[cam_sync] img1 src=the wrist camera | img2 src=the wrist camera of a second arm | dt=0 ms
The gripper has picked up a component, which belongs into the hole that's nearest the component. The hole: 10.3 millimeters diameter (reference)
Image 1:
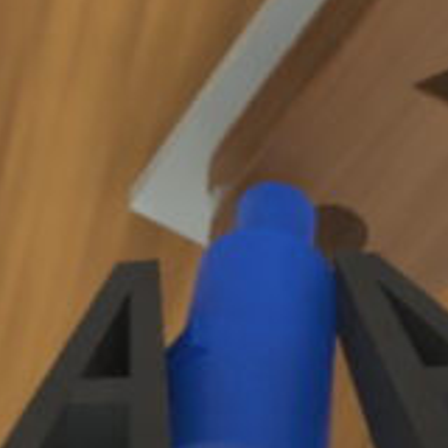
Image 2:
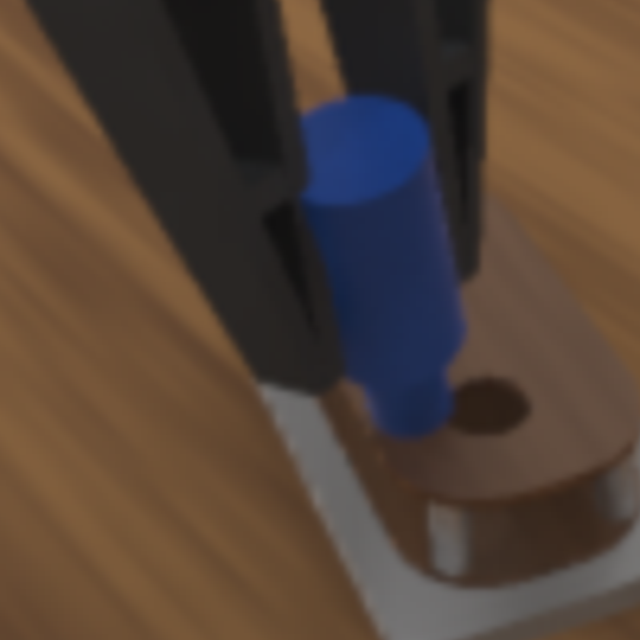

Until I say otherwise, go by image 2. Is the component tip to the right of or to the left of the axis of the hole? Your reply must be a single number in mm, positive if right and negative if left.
-8.7

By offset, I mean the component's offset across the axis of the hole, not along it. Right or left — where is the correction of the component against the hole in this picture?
Right

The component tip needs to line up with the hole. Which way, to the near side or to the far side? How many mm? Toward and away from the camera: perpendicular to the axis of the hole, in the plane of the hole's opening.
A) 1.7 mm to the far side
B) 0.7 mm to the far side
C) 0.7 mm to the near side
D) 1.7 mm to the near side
A

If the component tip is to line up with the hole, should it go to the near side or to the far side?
far side

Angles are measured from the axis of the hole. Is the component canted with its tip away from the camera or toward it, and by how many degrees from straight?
Tip away from the camera, 8°

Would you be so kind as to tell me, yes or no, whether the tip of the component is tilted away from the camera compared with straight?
Yes

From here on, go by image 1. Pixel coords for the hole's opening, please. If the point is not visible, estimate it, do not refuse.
(327, 237)

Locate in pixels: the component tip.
(276, 211)

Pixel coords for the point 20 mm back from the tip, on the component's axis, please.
(260, 329)

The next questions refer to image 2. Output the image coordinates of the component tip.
(412, 408)

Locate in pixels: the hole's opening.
(486, 405)

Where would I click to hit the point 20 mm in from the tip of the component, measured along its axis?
(384, 291)

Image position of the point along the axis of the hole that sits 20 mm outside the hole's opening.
(479, 271)

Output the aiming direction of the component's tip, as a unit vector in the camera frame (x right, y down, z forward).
[0.16, 0.76, 0.63]

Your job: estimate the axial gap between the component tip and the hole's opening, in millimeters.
1.9

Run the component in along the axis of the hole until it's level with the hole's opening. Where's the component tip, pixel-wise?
(413, 420)

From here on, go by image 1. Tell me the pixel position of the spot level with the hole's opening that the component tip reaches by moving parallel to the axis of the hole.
(275, 202)
